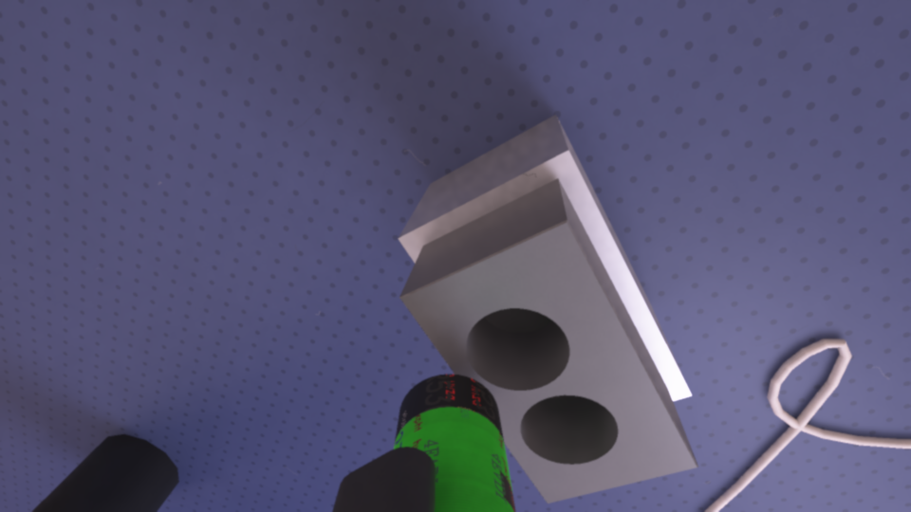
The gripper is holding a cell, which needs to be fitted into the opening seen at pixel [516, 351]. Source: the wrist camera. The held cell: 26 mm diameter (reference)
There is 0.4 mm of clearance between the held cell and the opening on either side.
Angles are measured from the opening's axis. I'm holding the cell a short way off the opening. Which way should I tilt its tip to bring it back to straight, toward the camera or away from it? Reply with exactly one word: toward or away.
toward

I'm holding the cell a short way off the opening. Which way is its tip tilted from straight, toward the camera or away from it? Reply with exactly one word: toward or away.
away

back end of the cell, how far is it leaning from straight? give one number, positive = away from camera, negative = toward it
-9.4°

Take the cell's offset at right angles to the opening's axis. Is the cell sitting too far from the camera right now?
Yes

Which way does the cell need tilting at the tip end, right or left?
Right

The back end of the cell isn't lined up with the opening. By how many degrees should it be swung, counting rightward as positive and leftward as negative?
-8.2°

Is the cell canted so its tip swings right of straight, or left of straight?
Left

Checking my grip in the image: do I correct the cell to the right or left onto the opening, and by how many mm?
Right, 15 mm
